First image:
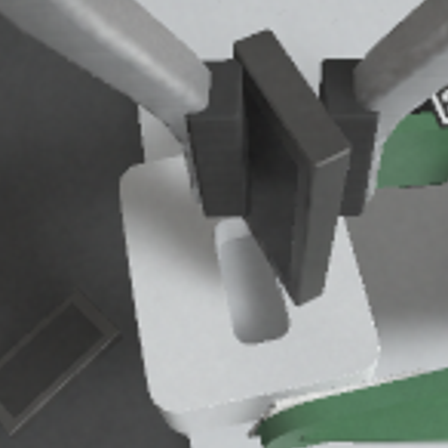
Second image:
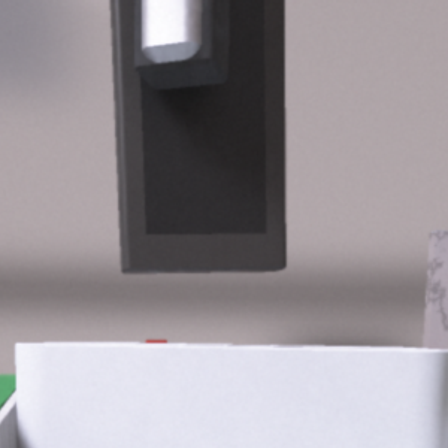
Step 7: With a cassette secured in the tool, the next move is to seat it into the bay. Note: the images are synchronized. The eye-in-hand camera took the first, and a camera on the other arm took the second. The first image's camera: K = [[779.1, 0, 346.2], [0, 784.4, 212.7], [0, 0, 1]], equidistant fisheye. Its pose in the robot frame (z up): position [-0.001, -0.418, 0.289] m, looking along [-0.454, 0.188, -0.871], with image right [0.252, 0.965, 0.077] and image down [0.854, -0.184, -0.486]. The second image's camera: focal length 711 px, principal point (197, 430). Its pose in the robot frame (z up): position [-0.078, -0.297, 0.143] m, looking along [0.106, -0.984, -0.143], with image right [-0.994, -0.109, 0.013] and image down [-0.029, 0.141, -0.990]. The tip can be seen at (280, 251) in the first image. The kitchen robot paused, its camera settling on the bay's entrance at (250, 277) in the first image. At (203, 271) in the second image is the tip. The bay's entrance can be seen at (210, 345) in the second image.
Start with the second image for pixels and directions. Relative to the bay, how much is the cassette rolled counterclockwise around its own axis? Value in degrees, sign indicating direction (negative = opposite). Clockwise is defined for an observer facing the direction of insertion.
+17
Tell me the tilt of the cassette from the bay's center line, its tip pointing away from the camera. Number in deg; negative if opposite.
+1
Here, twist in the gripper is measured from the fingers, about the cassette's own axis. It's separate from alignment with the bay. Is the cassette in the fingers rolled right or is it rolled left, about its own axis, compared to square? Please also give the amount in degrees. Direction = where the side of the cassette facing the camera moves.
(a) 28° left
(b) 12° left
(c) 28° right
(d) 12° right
c
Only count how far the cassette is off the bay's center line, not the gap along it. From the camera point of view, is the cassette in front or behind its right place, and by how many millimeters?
In front, 6 mm
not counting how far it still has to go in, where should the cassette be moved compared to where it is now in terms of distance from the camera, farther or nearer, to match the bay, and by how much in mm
farther, 6 mm
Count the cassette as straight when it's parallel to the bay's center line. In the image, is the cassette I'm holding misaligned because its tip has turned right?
Yes
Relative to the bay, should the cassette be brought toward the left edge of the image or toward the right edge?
It should be brought toward the right edge.
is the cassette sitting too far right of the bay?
no
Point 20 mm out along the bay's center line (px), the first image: (245, 233)
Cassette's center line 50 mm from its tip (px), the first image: (289, 104)
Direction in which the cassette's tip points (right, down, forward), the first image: [-0.10, 0.46, 0.88]
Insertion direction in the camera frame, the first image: [-0.06, 0.48, 0.87]
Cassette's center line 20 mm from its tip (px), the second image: (200, 129)
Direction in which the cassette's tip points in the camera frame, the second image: [0.03, 0.99, 0.15]
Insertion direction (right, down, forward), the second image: [-0.02, 0.99, 0.13]
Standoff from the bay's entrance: 11 mm
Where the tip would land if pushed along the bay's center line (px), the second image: (202, 345)
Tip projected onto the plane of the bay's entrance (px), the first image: (281, 274)
